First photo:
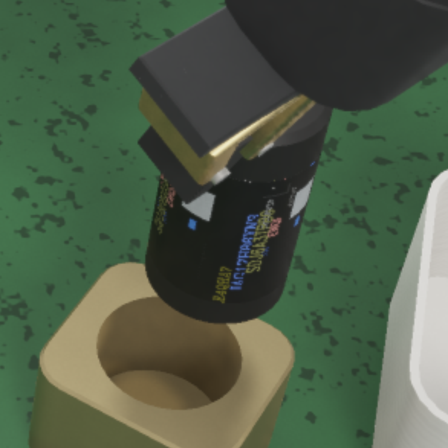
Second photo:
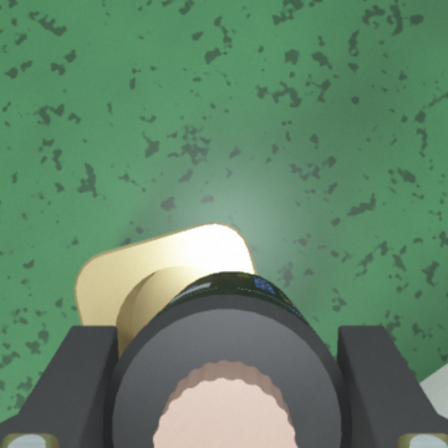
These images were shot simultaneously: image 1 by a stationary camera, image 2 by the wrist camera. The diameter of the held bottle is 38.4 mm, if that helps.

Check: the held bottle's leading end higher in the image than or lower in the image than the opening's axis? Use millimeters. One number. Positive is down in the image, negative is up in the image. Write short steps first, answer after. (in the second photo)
Leading end at (231, 343), opening at (182, 334)
Gap along the axis ≈ 21.7 mm
Pushed straight in, it lands at (231, 331)
Its miss has a component of 3.0 px up in the image
Scale that way ≈ 3.46 px/mm
Offset = 3.0 / 3.46 = 0.9 mm
=> -0.9

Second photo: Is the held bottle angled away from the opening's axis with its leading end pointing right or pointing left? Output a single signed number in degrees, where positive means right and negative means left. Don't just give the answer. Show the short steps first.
Leading end at (231, 343)
50 mm back along its center line: (228, 390)
If it were straight, that would be at (233, 388)
The difference has a component of 4.6 px left
At about 5.43 px/mm, that's 4.6 / 5.43 = 0.8 mm
Its back end leans asin(0.8 / 50) = 1° that way, so its leading end points right
=> 1

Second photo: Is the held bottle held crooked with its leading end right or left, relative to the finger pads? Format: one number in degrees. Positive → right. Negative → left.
1
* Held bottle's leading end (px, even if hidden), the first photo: (213, 274)
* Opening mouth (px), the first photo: (169, 351)
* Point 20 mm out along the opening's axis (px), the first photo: (179, 305)
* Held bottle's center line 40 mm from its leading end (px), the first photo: (236, 174)
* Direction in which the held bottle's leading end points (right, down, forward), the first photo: [-0.02, 0.71, 0.71]
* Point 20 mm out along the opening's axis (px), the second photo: (177, 346)
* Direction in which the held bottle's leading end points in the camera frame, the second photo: [0.02, 0.12, 0.99]
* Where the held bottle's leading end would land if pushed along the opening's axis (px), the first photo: (201, 324)

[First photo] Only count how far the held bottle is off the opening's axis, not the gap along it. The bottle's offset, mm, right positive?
7.2 mm

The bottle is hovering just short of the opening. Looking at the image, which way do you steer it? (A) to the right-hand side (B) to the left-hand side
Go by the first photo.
B
